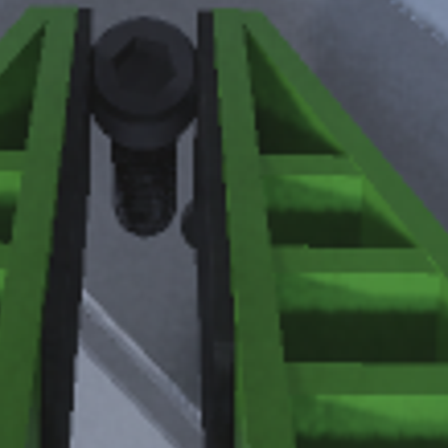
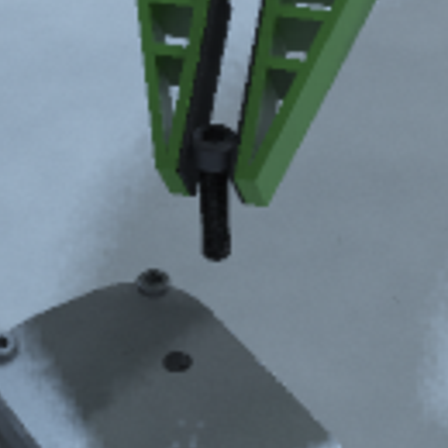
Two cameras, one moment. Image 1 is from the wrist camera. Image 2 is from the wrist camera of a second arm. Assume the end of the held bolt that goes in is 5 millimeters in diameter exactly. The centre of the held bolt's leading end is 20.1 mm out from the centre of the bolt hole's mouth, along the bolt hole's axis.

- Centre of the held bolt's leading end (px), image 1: [144, 207]
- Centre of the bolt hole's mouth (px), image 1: [208, 224]
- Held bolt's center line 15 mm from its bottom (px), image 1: [144, 125]
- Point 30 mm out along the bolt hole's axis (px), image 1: [224, 79]
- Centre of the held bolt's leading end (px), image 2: [216, 252]
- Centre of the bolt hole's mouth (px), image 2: [177, 362]
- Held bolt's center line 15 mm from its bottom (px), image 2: [214, 181]
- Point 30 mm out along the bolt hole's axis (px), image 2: [170, 223]
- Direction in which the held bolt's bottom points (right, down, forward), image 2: [0.06, 0.87, 0.49]
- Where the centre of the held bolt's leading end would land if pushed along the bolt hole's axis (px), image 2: [219, 344]
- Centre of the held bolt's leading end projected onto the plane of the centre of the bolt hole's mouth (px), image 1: [142, 293]
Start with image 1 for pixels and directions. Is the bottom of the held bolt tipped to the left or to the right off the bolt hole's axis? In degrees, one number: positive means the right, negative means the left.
0.8
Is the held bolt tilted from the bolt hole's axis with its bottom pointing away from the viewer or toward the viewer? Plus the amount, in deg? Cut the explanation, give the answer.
0.6 degrees toward
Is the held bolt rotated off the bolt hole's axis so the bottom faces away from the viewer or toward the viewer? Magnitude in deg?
0.6 degrees toward
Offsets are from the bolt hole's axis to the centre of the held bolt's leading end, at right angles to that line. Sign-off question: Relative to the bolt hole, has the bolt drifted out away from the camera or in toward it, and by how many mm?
In toward the camera, 6.5 mm
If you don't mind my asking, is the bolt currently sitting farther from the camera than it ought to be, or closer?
closer
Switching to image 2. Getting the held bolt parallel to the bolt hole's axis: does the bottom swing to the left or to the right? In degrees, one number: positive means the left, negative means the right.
-0.5
